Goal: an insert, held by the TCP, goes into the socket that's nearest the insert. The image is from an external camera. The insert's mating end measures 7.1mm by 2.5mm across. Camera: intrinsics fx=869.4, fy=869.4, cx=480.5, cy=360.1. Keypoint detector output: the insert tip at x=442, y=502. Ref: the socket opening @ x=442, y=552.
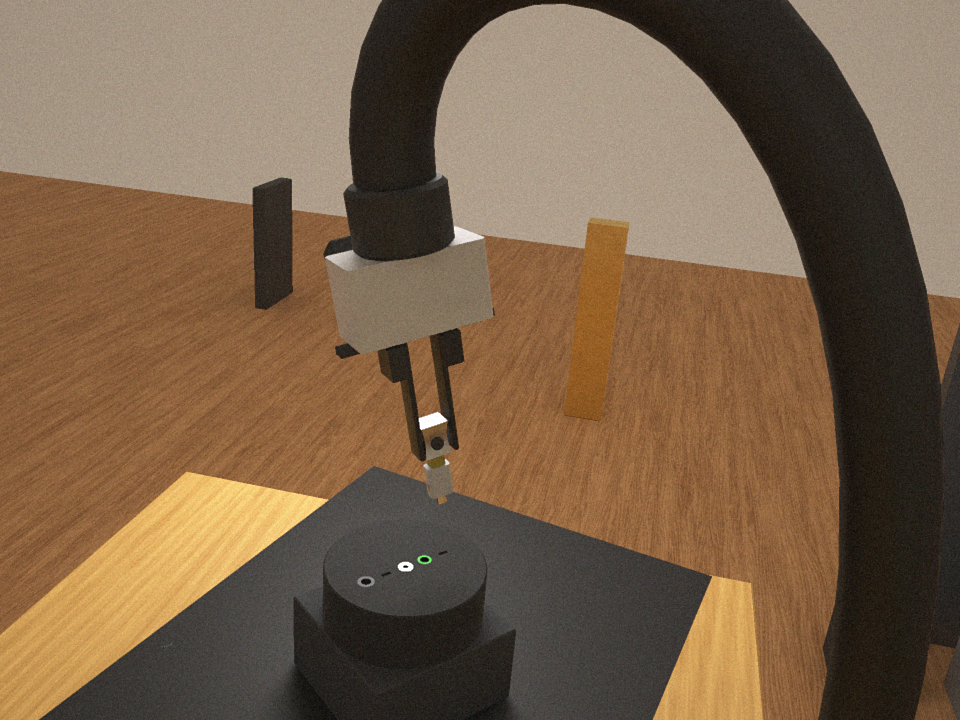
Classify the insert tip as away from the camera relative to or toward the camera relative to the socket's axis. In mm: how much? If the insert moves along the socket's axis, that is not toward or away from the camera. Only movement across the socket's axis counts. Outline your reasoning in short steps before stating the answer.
Leading end at x=442, y=502, socket at x=442, y=552
Gap along the axis ≈ 43.0 mm
Pushed straight in, it lands at x=438, y=553
Its miss has a component of 1.1 px toward the camera
Scale that way ≈ 0.81 px/mm
Offset = 1.1 / 0.81 = 1.4 mm
So: 1.4 mm toward
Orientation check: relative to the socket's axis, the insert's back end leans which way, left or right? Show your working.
Leading end at x=442, y=502
50 mm back along its center line: x=432, y=439
If it were straight, that would be at x=446, y=439
The difference has a component of 13.8 px left
At about 1.47 px/mm, that's 13.8 / 1.47 = 9.4 mm
Its back end leans asin(9.4 / 50) = 11° that way, so its leading end points right
So: Left
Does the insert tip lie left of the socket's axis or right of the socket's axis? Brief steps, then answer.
Leading end at x=442, y=502, socket at x=442, y=552
Gap along the axis ≈ 43.0 mm
Pushed straight in, it lands at x=438, y=553
Its miss has a component of 4.2 px left
Scale that way ≈ 1.39 px/mm
Offset = 4.2 / 1.39 = 3.0 mm
So: Left
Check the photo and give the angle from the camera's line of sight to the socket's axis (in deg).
55
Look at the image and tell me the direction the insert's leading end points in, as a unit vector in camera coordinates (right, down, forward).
[0.11, 0.92, 0.38]
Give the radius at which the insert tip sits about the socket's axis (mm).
3.3
